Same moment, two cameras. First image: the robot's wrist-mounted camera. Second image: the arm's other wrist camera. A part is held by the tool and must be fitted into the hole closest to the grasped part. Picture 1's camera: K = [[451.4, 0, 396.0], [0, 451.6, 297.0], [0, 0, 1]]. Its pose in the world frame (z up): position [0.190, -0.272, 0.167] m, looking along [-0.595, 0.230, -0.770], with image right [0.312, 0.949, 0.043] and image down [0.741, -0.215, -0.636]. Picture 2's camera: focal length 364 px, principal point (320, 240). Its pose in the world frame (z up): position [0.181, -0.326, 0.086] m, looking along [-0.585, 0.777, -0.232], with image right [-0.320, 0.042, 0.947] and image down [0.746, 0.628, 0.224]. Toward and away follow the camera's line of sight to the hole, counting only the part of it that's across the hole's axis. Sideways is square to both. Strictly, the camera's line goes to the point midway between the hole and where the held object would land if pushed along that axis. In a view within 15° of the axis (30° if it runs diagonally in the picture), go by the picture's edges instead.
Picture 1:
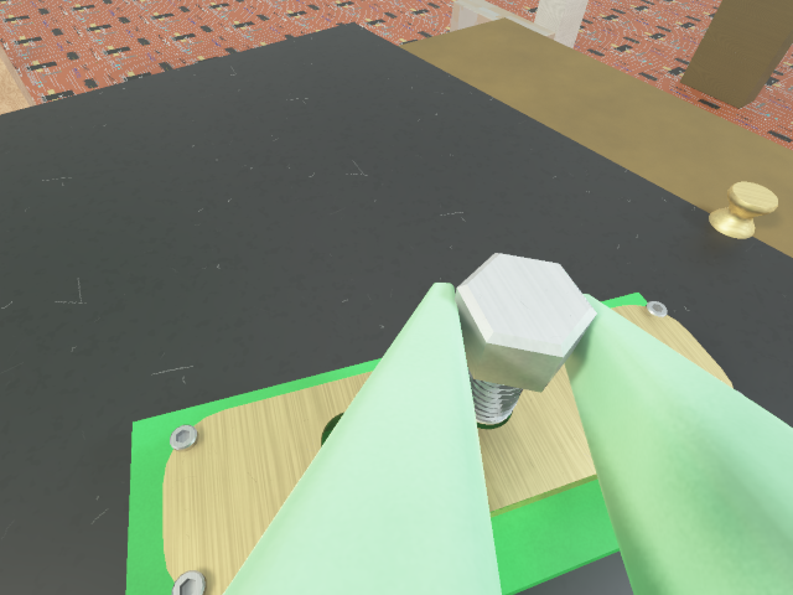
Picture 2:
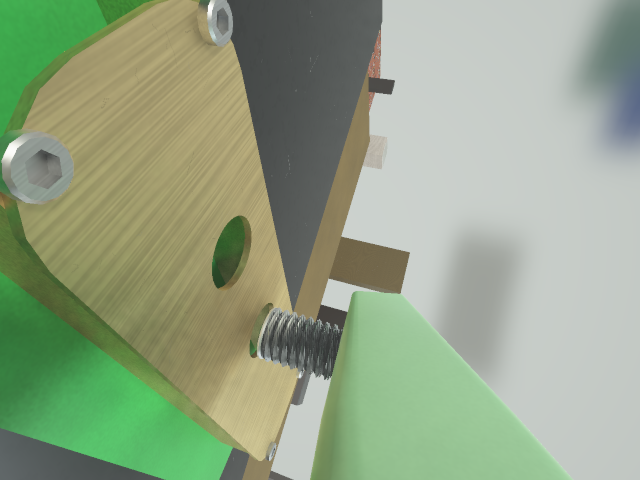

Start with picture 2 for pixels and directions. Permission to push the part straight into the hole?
Yes. It's lined up and straight, so slide it straight in.
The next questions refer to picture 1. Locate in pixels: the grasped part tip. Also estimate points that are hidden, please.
(485, 399)
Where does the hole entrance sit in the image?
(483, 401)
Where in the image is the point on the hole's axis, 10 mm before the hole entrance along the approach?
(490, 384)
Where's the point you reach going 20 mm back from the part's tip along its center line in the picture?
(500, 361)
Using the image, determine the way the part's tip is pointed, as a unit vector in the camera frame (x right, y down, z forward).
[-0.04, 0.64, 0.77]
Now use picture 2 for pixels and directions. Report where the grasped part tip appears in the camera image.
(267, 332)
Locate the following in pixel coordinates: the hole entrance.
(262, 330)
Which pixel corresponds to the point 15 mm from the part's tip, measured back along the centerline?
(314, 346)
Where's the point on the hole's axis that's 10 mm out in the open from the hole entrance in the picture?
(293, 339)
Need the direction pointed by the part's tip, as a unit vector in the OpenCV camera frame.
[-0.95, -0.22, 0.23]
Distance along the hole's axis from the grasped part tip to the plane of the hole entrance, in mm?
2 mm
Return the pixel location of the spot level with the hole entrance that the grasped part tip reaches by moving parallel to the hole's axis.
(262, 330)
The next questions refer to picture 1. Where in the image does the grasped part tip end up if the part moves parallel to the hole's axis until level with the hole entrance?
(483, 402)
